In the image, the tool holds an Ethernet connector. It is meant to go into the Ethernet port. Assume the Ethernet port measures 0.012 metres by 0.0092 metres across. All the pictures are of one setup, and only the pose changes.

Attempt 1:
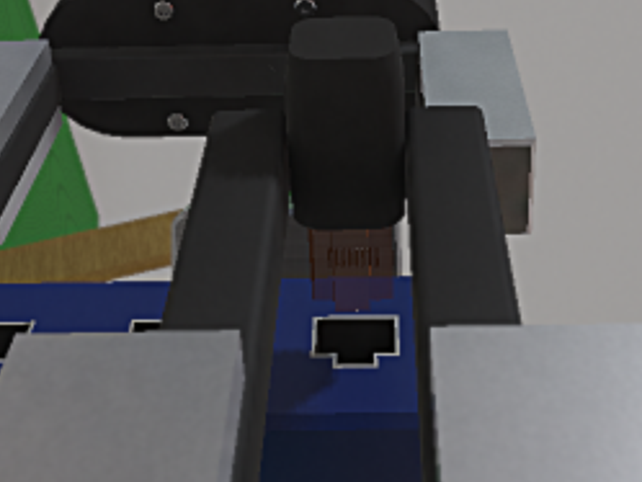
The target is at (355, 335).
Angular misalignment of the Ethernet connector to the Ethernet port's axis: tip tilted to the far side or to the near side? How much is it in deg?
0 degrees

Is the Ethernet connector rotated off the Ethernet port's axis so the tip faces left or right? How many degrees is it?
0 degrees

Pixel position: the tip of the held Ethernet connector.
(353, 285)

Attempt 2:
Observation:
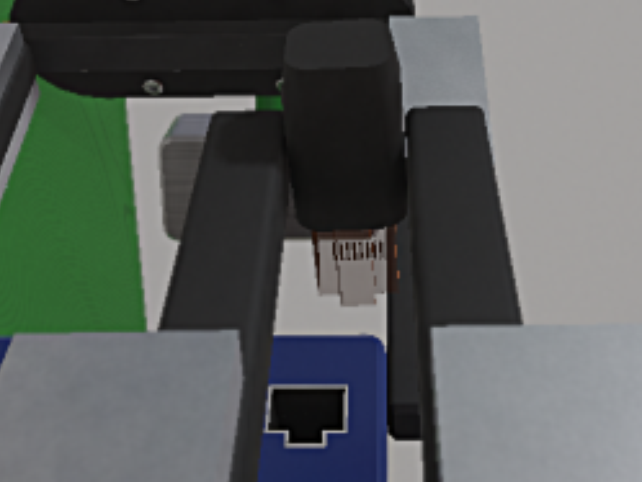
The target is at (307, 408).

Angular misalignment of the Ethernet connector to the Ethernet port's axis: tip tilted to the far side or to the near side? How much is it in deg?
near side, 10 degrees

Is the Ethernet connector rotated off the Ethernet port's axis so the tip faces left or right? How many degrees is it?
right, 1 degree

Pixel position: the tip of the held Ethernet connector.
(358, 278)

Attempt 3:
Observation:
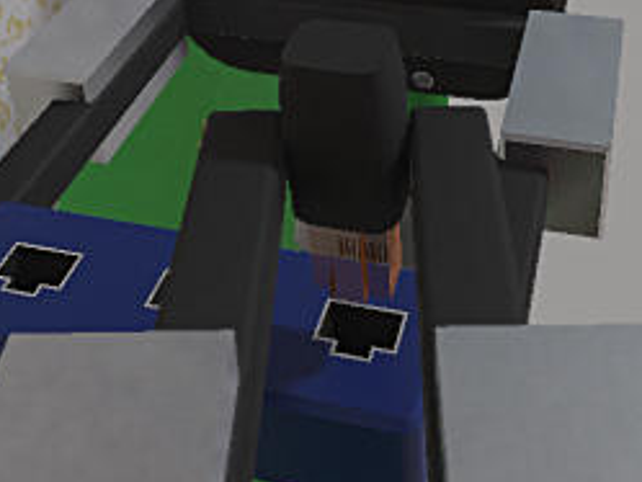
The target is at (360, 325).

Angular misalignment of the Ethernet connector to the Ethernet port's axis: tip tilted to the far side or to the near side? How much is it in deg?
0 degrees

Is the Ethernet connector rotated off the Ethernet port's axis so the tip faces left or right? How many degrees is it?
0 degrees

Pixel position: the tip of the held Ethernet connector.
(358, 276)

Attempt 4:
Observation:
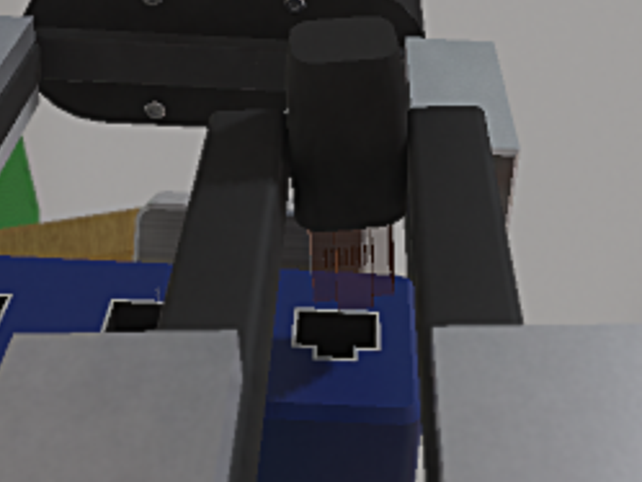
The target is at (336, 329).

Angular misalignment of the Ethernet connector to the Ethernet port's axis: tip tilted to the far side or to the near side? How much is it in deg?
far side, 2 degrees

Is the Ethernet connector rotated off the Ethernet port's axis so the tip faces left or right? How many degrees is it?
right, 4 degrees

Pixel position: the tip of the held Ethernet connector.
(352, 283)

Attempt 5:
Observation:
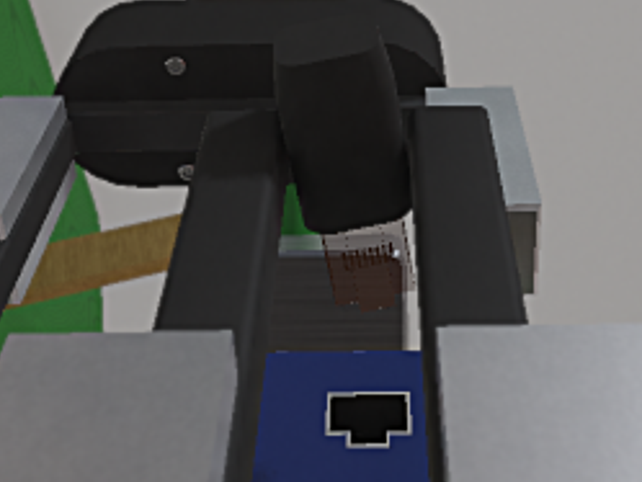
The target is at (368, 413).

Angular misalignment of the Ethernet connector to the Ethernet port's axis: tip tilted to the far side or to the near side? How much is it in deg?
0 degrees

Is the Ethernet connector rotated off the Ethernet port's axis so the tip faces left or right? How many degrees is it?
right, 7 degrees

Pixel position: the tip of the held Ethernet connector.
(373, 283)

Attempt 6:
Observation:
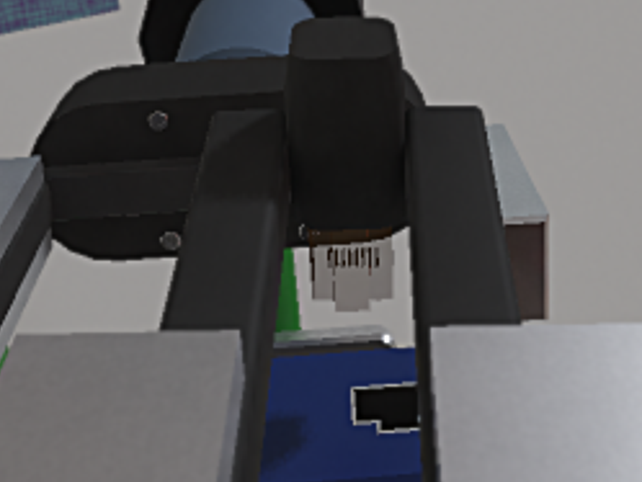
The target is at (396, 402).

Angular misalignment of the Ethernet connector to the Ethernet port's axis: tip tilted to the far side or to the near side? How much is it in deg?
far side, 10 degrees

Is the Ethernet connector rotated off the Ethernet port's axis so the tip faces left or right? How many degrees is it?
left, 1 degree

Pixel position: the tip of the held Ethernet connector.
(353, 285)
